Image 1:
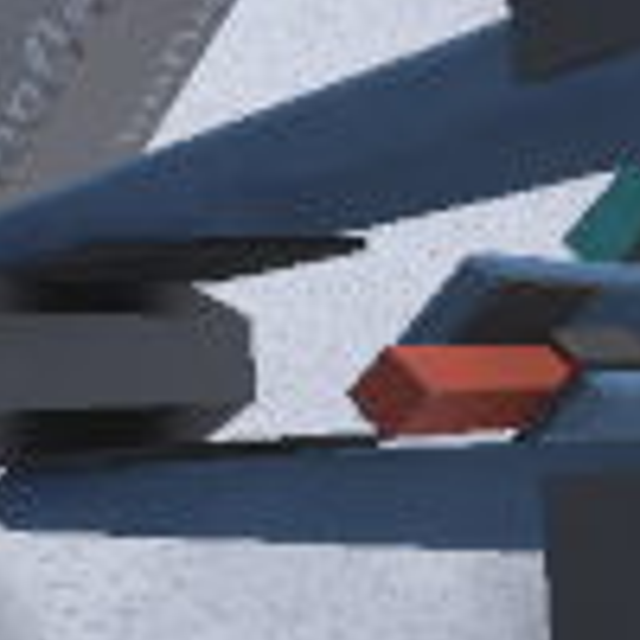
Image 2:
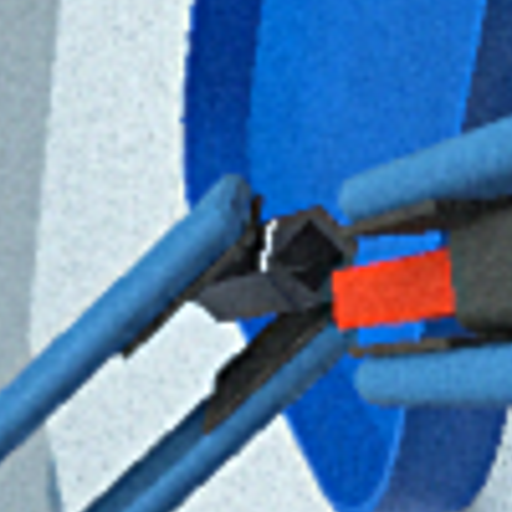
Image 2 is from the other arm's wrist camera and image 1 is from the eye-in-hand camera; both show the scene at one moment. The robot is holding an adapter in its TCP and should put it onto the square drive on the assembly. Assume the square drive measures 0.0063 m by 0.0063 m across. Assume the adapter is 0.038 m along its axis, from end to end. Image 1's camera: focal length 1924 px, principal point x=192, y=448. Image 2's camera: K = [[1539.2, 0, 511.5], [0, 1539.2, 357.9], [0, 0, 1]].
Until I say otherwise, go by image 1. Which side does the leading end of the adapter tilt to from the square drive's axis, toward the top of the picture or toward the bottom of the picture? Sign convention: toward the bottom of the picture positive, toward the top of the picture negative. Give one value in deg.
0
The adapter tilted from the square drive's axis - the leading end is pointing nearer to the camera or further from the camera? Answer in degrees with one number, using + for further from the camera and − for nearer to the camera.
0
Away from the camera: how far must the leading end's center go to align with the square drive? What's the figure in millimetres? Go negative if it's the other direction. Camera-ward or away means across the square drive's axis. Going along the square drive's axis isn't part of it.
-6.1
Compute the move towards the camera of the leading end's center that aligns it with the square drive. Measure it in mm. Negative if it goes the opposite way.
+6.1
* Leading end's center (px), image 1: x=197, y=364
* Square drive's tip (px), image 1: x=387, y=393
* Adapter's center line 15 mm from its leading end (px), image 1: x=88, y=366
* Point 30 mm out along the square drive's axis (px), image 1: x=203, y=401
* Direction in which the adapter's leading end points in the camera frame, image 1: [0.56, -0.04, 0.82]
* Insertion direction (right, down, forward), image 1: [0.56, -0.04, 0.82]
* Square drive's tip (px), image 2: x=361, y=299
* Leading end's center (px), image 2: x=311, y=256
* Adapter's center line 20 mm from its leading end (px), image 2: x=263, y=269
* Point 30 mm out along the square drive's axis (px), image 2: x=278, y=313
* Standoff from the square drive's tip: 21.6 mm
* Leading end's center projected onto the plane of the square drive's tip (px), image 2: x=374, y=239
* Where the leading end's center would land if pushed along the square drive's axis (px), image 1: x=328, y=362
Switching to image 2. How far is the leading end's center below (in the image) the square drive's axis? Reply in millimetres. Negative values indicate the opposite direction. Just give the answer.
-6.1
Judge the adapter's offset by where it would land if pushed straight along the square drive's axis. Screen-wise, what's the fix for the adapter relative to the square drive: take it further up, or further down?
Take it further down on the screen.
